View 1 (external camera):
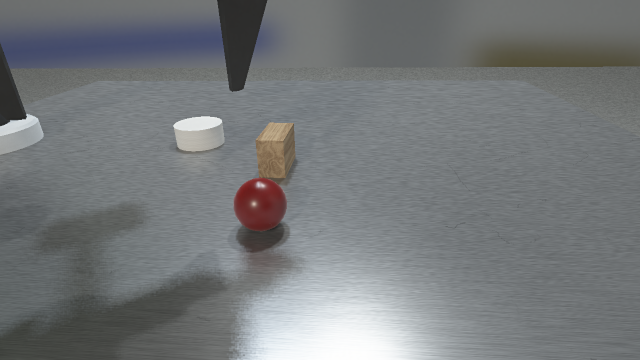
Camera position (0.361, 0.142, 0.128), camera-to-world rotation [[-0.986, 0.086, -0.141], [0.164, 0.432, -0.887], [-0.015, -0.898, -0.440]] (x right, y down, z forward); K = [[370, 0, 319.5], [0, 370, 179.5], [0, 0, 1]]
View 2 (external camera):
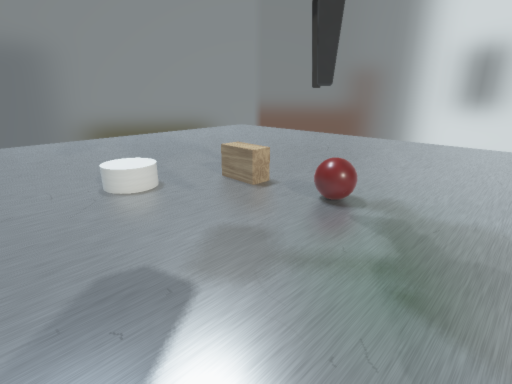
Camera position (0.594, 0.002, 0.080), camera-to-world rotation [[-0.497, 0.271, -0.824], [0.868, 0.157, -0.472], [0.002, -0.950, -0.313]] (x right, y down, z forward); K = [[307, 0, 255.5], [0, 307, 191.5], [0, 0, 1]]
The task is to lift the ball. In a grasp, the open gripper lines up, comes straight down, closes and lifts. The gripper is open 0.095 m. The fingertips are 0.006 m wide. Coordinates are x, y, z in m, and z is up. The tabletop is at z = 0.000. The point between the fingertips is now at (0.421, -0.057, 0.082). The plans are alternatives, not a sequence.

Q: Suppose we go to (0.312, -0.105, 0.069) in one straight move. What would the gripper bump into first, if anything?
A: Nothing

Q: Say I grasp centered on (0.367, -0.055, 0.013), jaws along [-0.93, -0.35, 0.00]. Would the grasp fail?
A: No

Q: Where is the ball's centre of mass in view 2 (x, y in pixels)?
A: (335, 178)

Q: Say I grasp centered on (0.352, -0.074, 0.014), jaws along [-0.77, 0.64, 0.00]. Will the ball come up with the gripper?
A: No.

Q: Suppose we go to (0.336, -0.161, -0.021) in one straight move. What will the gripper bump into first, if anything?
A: The table

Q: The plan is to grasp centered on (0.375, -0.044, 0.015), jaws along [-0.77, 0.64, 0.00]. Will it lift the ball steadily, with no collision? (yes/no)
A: no

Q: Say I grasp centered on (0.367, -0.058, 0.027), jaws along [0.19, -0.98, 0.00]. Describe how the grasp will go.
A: It slips out of the fingers as they lift.

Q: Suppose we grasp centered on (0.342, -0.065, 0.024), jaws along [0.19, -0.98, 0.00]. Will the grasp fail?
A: Yes.

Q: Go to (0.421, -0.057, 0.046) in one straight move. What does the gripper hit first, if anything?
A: Nothing

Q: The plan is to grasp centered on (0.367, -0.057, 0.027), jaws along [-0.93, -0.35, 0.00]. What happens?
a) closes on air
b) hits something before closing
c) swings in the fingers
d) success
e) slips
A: e
